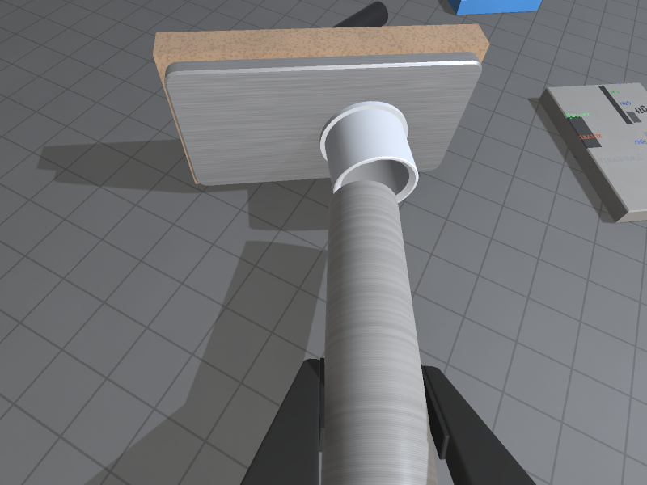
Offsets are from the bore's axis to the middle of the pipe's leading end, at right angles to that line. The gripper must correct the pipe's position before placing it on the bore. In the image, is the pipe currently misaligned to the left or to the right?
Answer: To the left

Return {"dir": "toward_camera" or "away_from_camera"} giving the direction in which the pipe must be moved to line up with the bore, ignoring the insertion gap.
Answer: {"dir": "away_from_camera"}

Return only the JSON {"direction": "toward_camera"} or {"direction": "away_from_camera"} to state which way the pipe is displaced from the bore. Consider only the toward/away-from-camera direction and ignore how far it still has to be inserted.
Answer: {"direction": "toward_camera"}

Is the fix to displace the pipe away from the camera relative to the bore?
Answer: Yes

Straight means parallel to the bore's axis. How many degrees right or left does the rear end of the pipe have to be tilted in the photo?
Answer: 6° right.

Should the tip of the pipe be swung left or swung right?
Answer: It should be swung left.

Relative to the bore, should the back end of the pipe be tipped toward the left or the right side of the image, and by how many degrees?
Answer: Toward the right side, 6 degrees

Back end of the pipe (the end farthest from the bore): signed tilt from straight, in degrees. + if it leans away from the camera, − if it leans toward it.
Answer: -13°
